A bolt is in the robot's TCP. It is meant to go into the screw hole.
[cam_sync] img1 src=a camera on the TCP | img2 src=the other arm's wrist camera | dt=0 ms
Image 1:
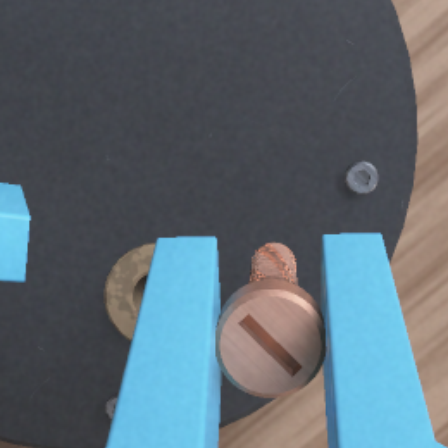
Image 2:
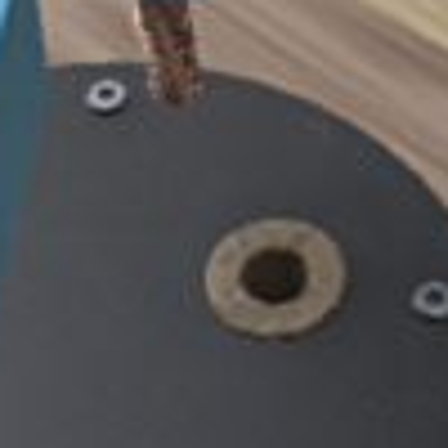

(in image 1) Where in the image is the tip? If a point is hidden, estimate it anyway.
(273, 263)

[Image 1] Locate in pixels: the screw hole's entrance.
(158, 298)

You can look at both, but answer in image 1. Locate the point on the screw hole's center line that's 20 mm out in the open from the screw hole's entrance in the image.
(145, 339)

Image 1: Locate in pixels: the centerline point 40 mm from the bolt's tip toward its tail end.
(270, 340)

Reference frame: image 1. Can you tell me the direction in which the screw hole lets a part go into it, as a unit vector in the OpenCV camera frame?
[-0.02, -0.27, 0.96]

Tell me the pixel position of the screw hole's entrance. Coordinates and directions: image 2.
(276, 274)

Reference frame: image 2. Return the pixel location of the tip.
(176, 87)

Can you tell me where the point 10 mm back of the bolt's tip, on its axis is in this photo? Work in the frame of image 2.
(165, 28)

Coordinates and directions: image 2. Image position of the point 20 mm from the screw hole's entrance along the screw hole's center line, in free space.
(269, 166)

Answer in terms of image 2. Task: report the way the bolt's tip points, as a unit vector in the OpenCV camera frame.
[0.04, 0.66, 0.75]

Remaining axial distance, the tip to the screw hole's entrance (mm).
15 mm

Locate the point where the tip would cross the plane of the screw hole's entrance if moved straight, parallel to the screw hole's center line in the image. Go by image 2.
(186, 167)

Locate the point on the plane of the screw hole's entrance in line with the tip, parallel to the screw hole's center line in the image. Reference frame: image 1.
(273, 239)

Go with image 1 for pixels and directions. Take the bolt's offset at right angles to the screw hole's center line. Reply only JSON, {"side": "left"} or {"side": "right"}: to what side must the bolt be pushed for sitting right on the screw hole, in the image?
{"side": "left"}

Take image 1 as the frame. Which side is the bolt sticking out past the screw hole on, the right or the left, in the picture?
right

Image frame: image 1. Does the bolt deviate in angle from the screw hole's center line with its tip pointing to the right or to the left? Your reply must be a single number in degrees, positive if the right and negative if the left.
0

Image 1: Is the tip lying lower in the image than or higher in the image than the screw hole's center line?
Higher

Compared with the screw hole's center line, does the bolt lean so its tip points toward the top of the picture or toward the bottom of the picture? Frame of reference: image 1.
Down

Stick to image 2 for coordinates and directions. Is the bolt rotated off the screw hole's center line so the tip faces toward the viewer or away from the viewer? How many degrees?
0°
